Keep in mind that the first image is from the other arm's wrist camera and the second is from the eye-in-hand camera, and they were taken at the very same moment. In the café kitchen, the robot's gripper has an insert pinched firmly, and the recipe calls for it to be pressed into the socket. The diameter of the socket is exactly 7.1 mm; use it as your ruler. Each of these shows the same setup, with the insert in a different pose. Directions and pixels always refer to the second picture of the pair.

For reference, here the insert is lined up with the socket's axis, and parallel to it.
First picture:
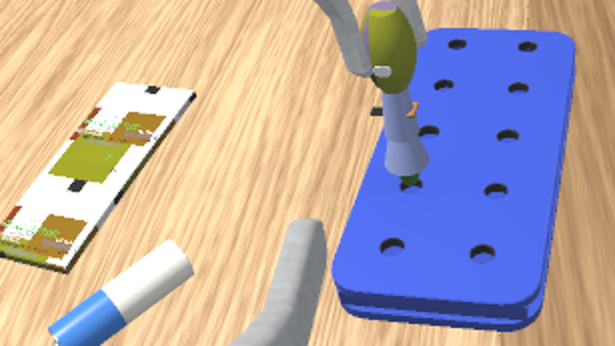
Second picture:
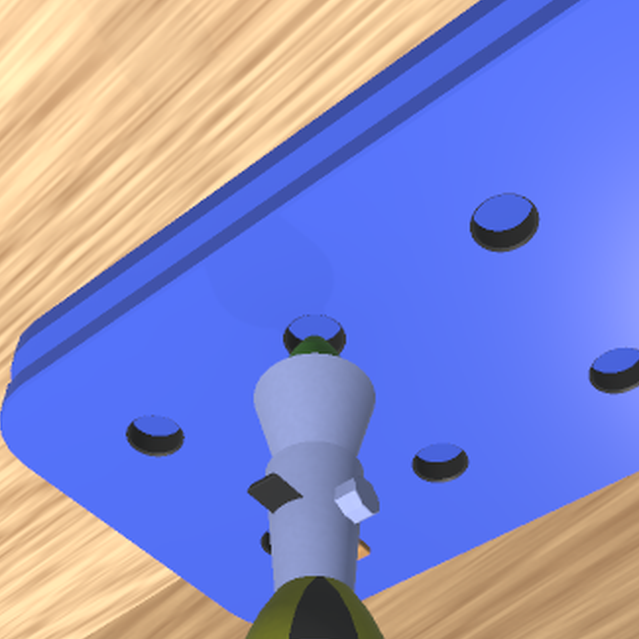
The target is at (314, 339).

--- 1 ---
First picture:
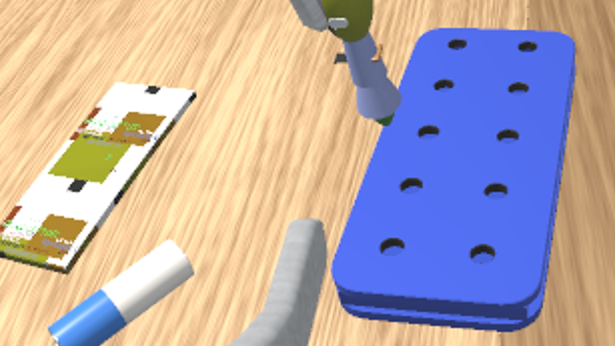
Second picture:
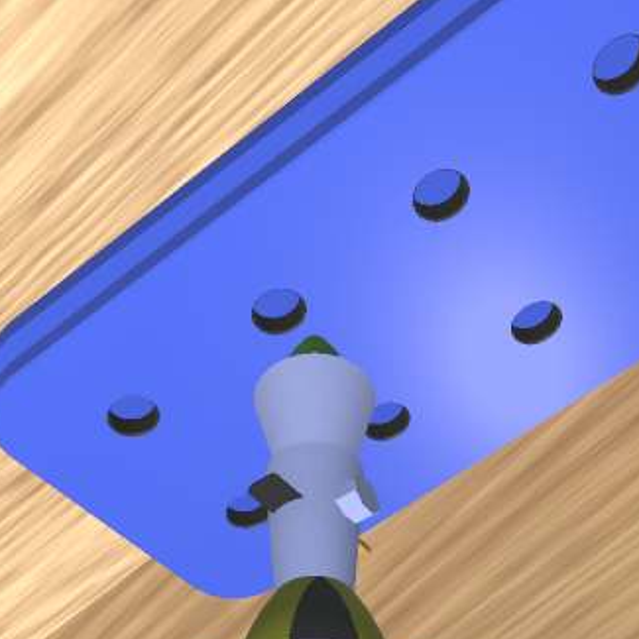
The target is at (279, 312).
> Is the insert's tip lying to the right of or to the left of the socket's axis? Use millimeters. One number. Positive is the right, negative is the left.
+3
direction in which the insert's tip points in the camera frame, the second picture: [0.00, -0.77, 0.64]

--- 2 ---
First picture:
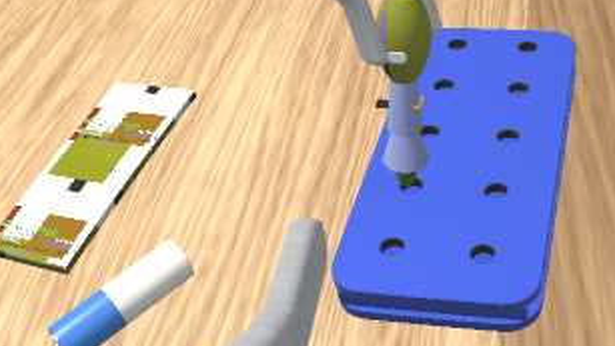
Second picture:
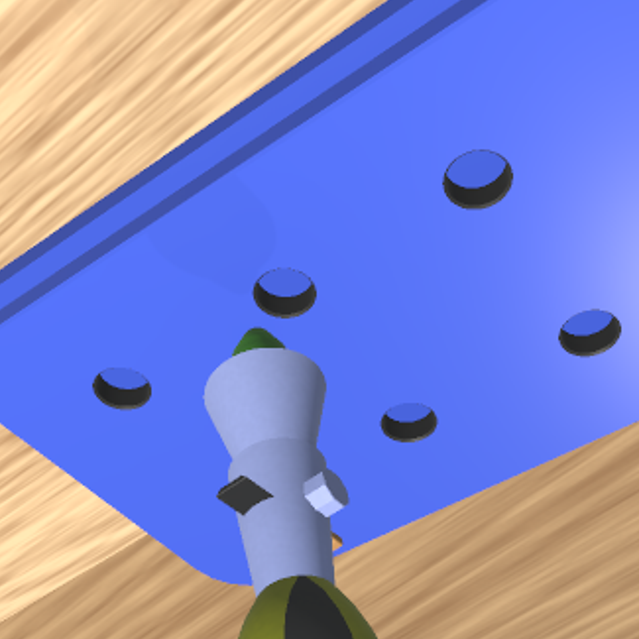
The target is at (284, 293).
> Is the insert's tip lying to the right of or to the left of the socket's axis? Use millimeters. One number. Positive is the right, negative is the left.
-3
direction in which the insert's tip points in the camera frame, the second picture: [-0.13, -0.78, 0.61]

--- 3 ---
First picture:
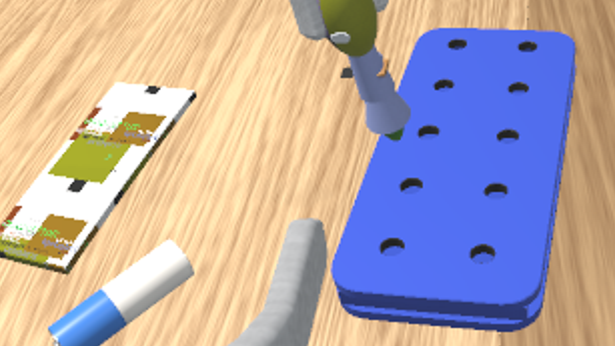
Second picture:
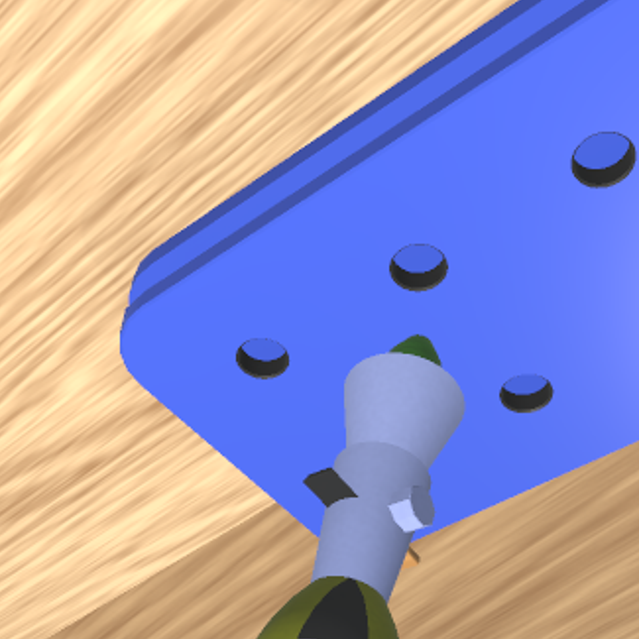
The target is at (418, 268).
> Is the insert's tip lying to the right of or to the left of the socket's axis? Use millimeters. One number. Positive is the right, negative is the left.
0
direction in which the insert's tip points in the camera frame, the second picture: [0.24, -0.77, 0.60]
